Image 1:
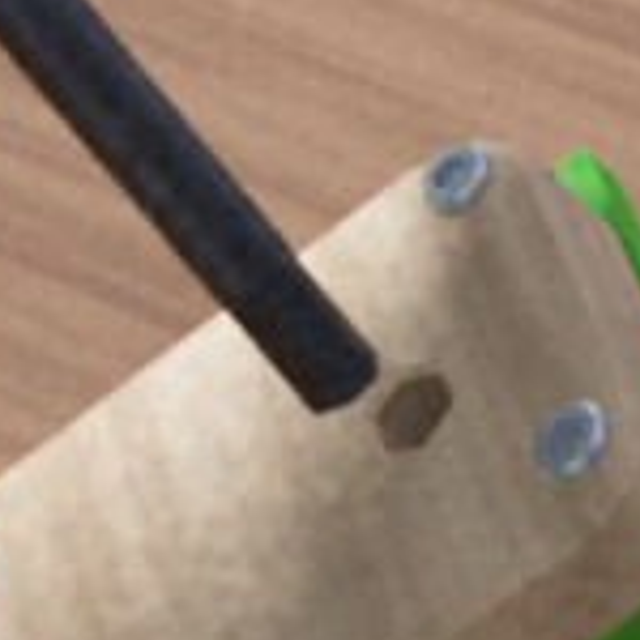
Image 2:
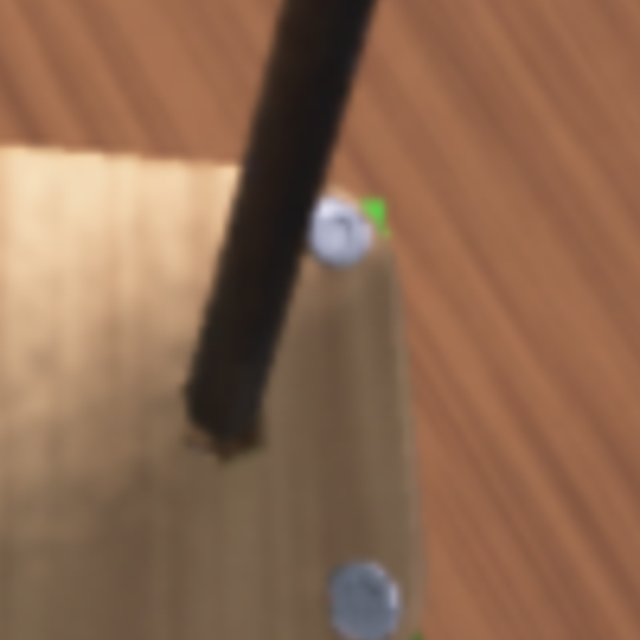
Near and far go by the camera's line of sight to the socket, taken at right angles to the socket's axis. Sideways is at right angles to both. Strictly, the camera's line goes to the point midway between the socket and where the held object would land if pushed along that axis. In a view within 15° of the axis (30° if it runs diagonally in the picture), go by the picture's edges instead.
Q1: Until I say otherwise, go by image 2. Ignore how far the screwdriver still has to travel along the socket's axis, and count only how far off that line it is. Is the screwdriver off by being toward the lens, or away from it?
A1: Toward the lens, 1.3 mm.
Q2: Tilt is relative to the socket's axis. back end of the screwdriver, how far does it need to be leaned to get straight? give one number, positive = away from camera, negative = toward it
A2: -19°
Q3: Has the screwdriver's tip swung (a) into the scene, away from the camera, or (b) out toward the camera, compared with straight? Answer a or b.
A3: b
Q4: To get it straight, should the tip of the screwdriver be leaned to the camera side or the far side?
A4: Lean it 19° to the far side.
